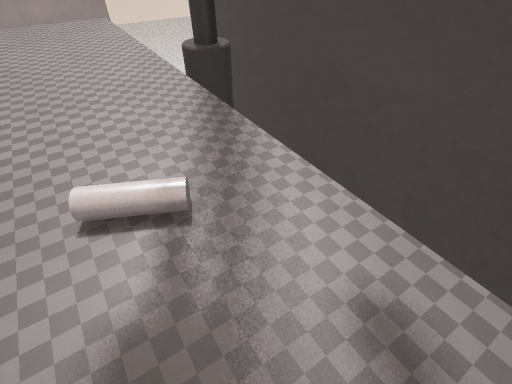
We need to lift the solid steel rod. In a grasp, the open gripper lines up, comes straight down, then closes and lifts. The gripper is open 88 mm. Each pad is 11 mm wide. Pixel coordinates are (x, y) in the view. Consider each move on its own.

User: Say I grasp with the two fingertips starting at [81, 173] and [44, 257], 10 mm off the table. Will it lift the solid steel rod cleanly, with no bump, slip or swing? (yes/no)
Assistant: no

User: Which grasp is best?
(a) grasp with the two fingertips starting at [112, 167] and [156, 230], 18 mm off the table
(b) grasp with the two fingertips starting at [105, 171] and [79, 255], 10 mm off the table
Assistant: (b)

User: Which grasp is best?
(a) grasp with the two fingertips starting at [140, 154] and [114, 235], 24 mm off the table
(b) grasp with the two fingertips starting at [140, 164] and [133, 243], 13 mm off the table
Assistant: (b)
